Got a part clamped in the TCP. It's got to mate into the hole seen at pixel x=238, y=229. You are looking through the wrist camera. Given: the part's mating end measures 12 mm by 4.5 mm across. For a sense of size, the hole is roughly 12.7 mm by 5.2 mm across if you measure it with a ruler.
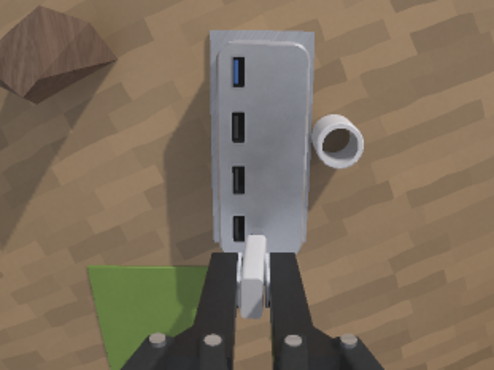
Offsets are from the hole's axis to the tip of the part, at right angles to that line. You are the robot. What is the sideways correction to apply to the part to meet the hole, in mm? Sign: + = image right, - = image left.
-8.1 mm
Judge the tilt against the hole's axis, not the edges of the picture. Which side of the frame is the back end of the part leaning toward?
Left
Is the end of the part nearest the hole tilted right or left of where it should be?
right
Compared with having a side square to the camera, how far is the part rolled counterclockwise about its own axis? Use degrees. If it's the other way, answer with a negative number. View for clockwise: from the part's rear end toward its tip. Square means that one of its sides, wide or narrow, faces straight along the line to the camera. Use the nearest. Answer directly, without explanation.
5
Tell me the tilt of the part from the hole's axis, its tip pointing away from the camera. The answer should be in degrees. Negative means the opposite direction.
-1
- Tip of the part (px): (257, 240)
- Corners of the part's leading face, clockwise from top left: (252, 227), (262, 228), (262, 253), (251, 252)
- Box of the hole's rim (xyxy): [232, 215, 244, 242]
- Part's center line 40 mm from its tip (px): (252, 293)
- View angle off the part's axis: 27 degrees
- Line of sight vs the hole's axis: 25 degrees
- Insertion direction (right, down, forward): [-0.01, -0.39, 0.92]
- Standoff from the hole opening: 0.0100 m
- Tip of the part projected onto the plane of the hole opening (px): (257, 230)
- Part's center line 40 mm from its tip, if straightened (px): (257, 291)
